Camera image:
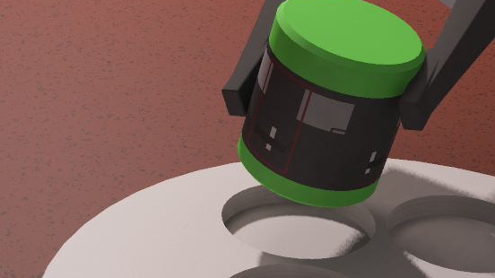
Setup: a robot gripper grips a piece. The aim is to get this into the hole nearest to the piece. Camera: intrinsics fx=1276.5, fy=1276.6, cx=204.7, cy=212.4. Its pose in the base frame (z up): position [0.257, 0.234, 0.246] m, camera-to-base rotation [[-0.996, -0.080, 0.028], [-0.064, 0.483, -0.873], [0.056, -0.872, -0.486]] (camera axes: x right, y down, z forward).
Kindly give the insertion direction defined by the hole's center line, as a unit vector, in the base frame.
[0.00, 0.00, -1.00]
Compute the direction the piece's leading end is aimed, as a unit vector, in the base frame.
[0.18, -0.09, -0.98]
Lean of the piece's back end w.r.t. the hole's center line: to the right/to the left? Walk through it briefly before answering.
Leading end at (306,167)
50 mm back along its center line: (345,48)
If it were straight, that would be at (319,39)
The difference has a component of 26.7 px to the right
At about 2.91 px/mm, that's 26.7 / 2.91 = 9.2 mm
Its back end leans asin(9.2 / 50) = 11° that way, so its leading end points to the left
So: right
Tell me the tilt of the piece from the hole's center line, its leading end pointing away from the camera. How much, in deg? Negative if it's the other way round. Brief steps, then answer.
If it were straight, the piece would be seen about 63° from end-on
It's seen about 59° from end-on
Its back end leans 63 - 59 = 4° nearer to the camera, so its leading end points further from the camera
So: +4
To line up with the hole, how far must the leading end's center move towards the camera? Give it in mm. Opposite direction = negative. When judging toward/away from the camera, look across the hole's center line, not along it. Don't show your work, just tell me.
+0.2
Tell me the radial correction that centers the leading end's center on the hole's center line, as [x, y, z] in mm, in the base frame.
[0.8, 0.1, 0.0]
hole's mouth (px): (298,218)
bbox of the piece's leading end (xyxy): [241, 130, 369, 207]
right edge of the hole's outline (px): (375,226)
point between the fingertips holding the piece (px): (318,110)
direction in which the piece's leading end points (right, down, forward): [-0.23, 0.80, 0.56]
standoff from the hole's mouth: 21.5 mm
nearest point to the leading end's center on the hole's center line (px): (303,167)
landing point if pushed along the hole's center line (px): (300,218)
